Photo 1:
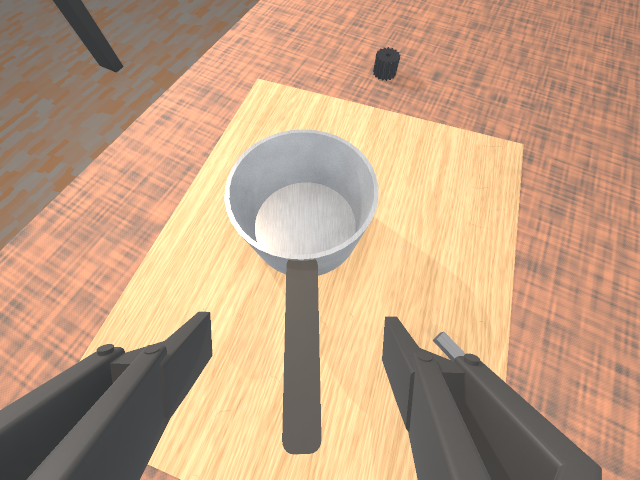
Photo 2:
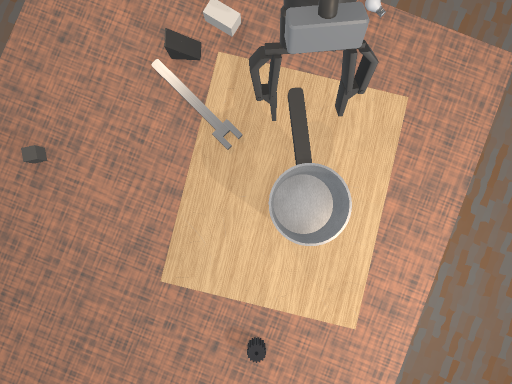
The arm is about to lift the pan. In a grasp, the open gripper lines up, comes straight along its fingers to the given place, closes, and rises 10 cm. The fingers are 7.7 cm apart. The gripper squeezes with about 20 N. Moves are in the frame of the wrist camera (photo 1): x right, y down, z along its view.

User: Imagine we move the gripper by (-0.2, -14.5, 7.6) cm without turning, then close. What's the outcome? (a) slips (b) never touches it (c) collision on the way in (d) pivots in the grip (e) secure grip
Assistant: b
